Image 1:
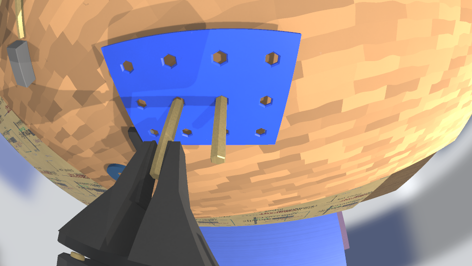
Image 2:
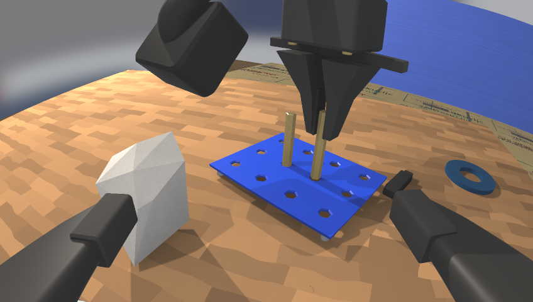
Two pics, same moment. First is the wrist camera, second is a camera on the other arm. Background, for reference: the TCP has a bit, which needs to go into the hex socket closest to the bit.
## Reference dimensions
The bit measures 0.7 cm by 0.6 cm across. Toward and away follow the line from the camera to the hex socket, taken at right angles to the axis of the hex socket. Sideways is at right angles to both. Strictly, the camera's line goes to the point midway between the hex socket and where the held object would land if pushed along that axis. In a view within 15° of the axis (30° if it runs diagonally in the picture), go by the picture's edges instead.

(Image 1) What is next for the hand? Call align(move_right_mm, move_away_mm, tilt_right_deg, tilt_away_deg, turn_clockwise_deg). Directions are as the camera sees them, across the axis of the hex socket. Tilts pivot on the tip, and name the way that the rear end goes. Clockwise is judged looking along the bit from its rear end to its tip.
align(0.0, 0.0, 0, 0, 0)
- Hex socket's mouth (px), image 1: [178, 102]
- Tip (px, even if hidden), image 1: [178, 102]
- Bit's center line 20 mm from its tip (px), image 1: [170, 128]
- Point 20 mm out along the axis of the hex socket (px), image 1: [170, 127]
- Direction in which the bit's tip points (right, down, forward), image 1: [-0.02, -0.75, 0.66]
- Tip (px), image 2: [315, 177]
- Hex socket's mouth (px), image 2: [315, 177]
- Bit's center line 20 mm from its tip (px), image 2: [319, 151]
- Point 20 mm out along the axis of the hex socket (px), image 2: [319, 151]
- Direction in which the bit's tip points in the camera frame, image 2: [-0.05, 0.88, 0.47]
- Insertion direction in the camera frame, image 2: [-0.04, 0.88, 0.47]
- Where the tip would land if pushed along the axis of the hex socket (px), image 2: [315, 177]
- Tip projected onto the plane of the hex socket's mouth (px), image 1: [178, 102]
